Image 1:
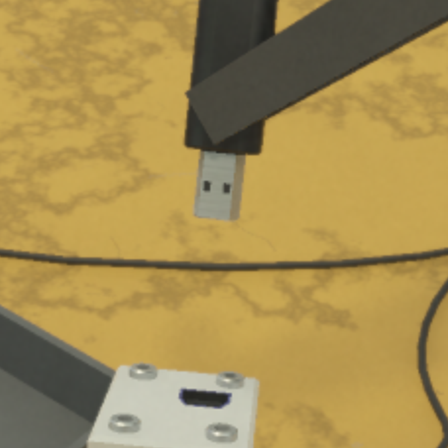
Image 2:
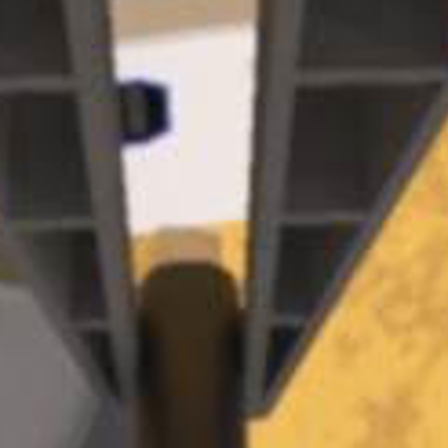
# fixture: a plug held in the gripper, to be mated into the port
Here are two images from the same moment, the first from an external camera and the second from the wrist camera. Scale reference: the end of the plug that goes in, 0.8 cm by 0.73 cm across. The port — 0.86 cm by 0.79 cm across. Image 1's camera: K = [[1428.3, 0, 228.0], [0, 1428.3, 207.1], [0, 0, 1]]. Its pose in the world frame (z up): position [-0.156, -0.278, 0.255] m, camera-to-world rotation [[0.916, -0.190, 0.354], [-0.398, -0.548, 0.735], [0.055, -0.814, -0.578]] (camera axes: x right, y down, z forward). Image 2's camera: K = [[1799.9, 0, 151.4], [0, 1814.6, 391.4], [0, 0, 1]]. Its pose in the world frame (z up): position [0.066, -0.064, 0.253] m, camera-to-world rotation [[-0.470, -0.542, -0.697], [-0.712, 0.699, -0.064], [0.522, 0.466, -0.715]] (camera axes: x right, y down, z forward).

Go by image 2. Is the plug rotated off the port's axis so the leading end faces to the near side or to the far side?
far side
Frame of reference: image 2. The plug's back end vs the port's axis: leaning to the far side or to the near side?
near side
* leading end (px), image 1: [215, 218]
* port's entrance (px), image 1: [204, 398]
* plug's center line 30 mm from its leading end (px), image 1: [233, 50]
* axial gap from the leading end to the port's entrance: 0.0344 m
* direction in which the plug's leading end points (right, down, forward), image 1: [-0.11, 0.99, 0.06]
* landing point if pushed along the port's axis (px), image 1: [200, 400]
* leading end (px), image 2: [188, 256]
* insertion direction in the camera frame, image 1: [-0.08, 0.97, 0.21]
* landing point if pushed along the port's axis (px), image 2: [144, 117]
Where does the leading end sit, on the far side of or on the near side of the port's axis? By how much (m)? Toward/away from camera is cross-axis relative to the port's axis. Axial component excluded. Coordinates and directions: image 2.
far side, 0.0009 m
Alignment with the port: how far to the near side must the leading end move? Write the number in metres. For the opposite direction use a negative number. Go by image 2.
+0.0009
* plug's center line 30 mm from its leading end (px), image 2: [191, 414]
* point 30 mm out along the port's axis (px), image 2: [173, 231]
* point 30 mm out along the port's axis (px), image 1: [217, 241]
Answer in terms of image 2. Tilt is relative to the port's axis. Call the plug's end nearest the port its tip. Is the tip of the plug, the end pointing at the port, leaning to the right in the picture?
Yes
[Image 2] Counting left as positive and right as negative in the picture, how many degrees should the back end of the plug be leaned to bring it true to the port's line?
-8°
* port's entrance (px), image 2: [136, 112]
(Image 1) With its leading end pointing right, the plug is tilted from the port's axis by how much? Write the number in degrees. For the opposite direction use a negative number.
-1
